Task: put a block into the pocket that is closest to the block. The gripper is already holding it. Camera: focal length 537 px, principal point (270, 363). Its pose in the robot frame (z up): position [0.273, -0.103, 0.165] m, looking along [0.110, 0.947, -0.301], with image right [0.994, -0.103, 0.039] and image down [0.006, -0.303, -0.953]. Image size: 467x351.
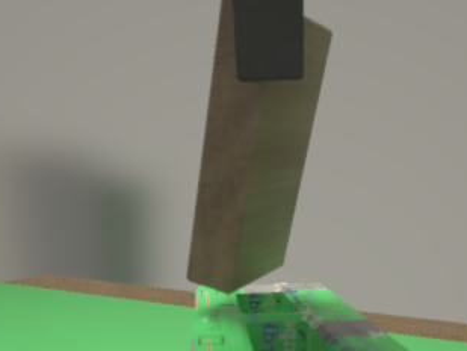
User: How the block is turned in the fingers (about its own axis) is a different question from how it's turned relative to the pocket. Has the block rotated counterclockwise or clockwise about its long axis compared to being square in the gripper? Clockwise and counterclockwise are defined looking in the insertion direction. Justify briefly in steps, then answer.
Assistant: Across its tip, its midline runs from (220, 266) to (257, 279)
Square in the fingers, that would run from (217, 268) to (259, 277)
So it's rolled about 22° clockwise
Final answer: Clockwise
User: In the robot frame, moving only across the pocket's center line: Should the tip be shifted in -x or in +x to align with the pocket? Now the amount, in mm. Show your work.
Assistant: Move right ≈ 9.6 mm, along [1.00, -0.07, 0.05]
Move away from the camera ≈ 4.5 mm, along [0.07, 1.00, -0.01]
x: 9.6 × 1.0 + 4.5 × 0.07 = 9.9 mm
Final answer: 9.9 mm +x
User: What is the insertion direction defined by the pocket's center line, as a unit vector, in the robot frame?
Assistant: [0.05, -0.01, -1.00]
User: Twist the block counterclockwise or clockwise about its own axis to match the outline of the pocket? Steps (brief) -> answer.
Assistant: Across its tip, its midline runs from (220, 266) to (257, 279)
Matched to the pocket, that would run from (217, 269) to (259, 276)
So it's rolled about 30° clockwise
Final answer: Counterclockwise
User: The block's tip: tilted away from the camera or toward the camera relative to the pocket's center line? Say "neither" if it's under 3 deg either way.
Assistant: Away
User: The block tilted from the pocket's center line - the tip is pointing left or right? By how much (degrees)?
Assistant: 11 deg left
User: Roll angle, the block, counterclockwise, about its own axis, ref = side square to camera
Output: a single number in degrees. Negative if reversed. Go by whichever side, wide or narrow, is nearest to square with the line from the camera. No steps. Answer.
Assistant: -24
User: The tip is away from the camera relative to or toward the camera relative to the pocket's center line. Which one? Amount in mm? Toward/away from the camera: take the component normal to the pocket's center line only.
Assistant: Unclear from this view: somewhere between 11.0 mm toward and 2.0 mm away. A closer look or another angle would help.
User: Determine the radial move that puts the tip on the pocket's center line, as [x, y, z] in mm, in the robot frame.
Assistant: [9.9, 3.9, 0.5]
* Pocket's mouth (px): (265, 298)
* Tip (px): (238, 273)
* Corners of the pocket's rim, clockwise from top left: (234, 288), (283, 287), (303, 310), (242, 312)
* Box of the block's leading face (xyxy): [188, 255, 280, 295]
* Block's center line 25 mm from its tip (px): (250, 203)
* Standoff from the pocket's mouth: 10.2 mm
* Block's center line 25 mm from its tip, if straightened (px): (236, 200)
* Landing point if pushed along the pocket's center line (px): (239, 301)
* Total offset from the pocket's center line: 10.6 mm
